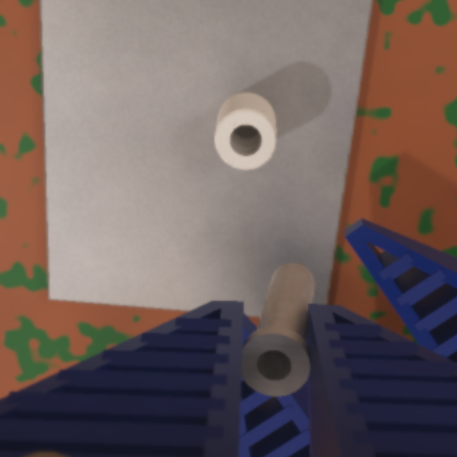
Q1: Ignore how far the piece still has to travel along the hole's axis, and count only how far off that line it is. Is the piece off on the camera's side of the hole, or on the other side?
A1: the other side

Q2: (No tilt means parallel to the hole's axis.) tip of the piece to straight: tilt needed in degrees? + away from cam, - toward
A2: -3°

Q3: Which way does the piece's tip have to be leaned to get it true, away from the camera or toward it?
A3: Toward

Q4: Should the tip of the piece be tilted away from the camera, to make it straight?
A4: No

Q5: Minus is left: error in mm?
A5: 8 mm

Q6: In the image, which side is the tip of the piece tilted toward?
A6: Right

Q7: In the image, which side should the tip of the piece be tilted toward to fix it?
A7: Left

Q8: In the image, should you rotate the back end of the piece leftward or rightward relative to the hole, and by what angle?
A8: Rightward, 7°
